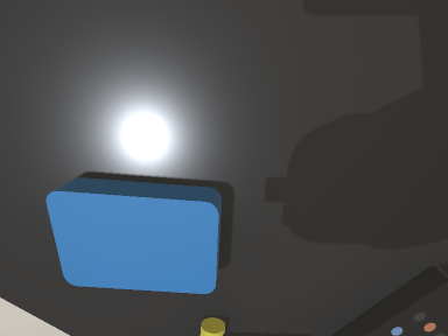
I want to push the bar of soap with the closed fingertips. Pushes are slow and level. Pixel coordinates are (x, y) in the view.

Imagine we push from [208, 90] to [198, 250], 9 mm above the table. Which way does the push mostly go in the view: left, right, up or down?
down

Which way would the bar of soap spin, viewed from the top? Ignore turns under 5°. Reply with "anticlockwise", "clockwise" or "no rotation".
clockwise
